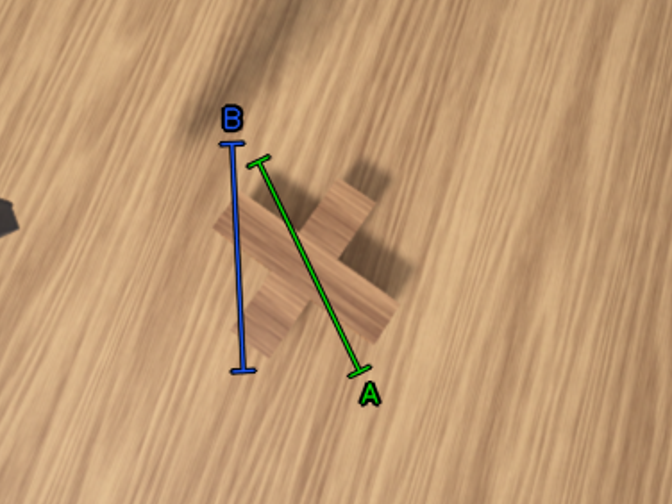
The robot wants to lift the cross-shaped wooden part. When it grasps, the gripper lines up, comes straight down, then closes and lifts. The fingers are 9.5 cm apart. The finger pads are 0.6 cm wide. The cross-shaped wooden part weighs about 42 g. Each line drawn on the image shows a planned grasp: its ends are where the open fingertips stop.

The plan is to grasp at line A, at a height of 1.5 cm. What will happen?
It's held firmly, and lifts cleanly.
